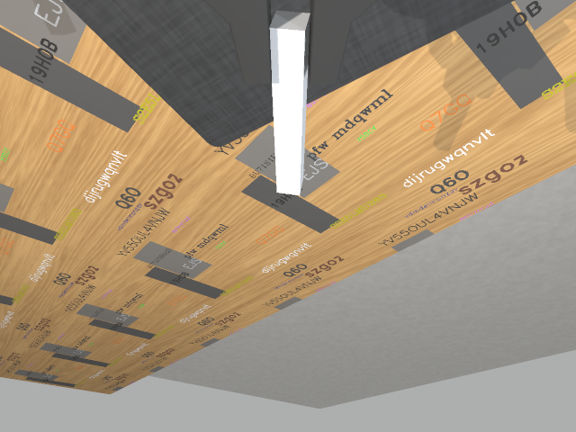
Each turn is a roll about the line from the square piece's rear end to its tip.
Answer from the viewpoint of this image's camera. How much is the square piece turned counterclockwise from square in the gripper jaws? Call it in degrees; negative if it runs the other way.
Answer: -10

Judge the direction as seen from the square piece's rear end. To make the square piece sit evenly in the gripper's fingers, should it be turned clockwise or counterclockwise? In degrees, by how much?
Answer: 10° counterclockwise
